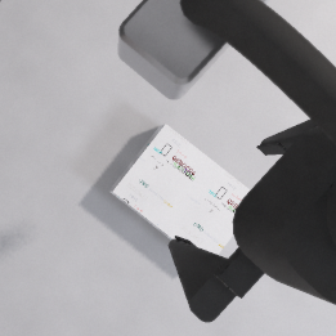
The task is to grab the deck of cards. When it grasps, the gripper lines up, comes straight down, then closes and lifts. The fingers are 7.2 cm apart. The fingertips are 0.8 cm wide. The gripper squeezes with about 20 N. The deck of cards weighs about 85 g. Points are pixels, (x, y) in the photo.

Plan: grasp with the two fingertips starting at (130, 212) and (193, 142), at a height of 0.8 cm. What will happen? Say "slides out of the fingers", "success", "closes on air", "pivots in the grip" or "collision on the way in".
success
